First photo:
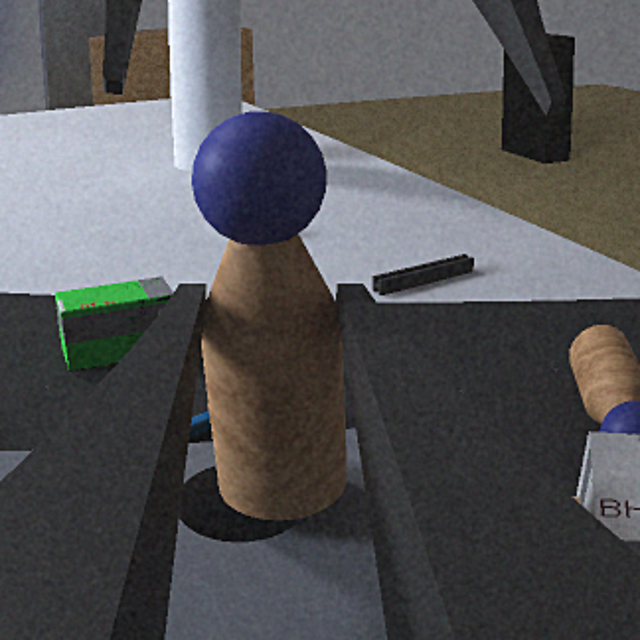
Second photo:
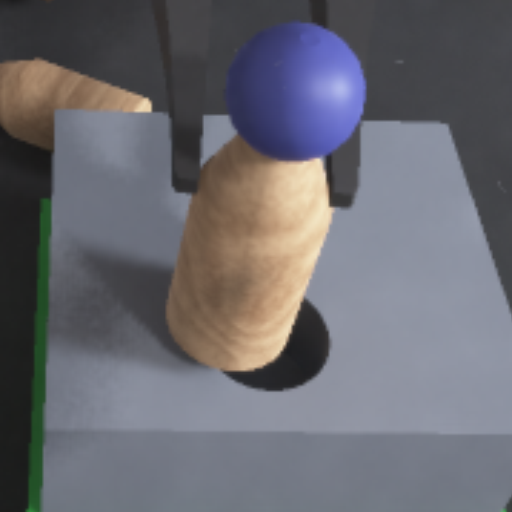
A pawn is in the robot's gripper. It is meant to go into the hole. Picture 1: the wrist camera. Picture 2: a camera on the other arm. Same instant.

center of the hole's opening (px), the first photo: [241, 499]
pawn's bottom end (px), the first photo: [283, 482]
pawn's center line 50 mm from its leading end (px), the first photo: [263, 228]
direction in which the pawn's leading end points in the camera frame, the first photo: [0.07, 0.97, 0.25]
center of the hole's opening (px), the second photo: [264, 333]
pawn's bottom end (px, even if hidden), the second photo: [227, 319]
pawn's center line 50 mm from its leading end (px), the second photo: [283, 130]
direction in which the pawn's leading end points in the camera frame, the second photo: [-0.13, 0.71, 0.69]
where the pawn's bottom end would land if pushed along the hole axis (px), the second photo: [224, 330]
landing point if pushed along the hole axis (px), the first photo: [283, 497]
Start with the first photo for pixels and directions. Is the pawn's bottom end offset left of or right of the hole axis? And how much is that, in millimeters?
right, 7.8 mm
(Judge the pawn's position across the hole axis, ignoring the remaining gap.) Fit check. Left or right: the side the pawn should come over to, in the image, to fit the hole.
Left
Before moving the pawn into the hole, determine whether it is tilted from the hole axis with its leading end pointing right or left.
right
